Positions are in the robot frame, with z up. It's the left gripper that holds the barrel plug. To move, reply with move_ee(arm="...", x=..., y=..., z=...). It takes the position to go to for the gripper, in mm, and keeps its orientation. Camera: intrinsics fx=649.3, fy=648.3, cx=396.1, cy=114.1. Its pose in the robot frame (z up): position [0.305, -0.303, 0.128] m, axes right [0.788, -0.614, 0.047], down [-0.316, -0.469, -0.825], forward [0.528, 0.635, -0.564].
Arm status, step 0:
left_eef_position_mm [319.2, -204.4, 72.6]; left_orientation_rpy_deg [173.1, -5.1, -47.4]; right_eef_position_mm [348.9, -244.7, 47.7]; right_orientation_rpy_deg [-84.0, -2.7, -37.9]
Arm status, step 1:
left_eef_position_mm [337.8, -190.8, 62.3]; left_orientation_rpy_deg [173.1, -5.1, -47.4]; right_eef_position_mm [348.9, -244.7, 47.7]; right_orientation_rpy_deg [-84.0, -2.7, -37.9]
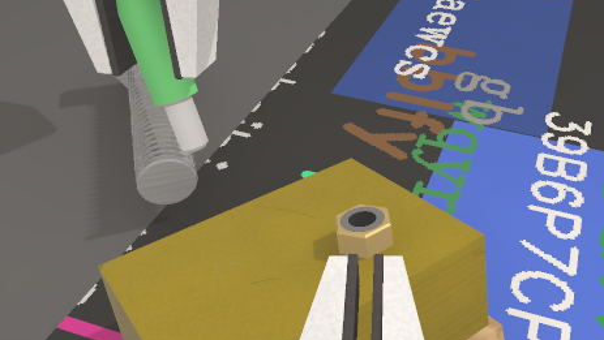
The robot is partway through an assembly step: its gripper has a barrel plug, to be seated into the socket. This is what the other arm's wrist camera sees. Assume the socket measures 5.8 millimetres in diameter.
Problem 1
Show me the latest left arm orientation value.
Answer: [173.1, -5.1, -47.4]

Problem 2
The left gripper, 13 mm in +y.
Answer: move_ee(arm="left", x=337.8, y=-177.8, z=62.3)
